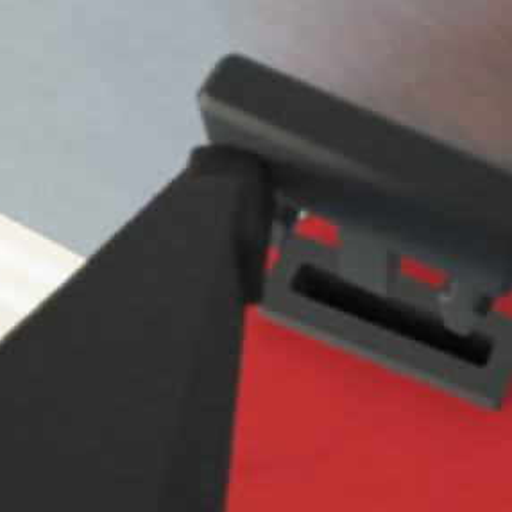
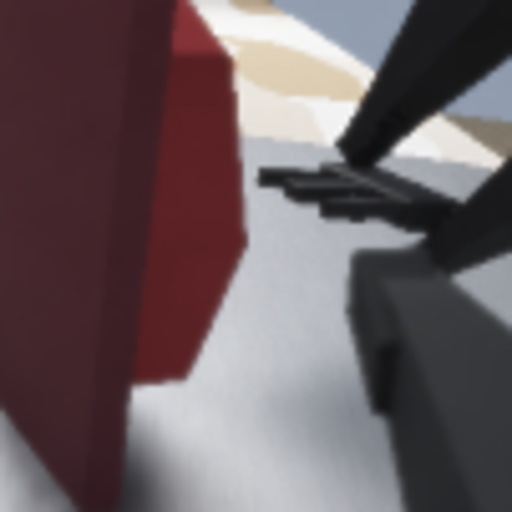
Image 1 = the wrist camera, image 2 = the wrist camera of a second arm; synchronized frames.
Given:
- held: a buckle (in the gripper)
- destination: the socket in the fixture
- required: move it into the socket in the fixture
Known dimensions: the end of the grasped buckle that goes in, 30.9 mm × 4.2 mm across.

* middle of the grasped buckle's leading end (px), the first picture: (369, 274)
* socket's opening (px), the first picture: (391, 313)
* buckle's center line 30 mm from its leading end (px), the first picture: (370, 155)
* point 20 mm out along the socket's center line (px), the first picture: (388, 265)
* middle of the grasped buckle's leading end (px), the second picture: (291, 192)
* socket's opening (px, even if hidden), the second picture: (157, 223)
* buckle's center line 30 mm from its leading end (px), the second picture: (404, 196)
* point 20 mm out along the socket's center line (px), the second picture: (244, 219)
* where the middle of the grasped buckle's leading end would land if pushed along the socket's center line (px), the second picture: (160, 196)
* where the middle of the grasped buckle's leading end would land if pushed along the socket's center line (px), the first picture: (377, 347)
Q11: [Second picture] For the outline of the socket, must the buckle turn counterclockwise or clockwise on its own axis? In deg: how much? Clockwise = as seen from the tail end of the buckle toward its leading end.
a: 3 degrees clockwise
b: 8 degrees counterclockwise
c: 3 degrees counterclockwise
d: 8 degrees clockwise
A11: c
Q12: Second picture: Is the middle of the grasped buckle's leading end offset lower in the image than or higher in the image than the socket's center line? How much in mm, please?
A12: higher, 5.2 mm
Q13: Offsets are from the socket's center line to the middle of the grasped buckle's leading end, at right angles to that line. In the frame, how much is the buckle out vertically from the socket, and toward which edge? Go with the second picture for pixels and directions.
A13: 5.2 mm, toward the top edge
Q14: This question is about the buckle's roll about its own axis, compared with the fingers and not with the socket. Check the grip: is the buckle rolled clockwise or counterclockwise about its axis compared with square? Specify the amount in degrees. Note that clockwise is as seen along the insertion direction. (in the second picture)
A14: clockwise, 27 degrees
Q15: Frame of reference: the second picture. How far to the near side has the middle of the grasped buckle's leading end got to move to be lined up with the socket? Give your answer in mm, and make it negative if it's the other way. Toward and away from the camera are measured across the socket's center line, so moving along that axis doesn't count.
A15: -2.0
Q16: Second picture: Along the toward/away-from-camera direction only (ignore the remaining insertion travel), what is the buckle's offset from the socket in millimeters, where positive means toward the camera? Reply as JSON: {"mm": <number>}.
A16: {"mm": 2.0}
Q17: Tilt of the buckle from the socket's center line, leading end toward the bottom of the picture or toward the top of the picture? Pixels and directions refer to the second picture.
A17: up
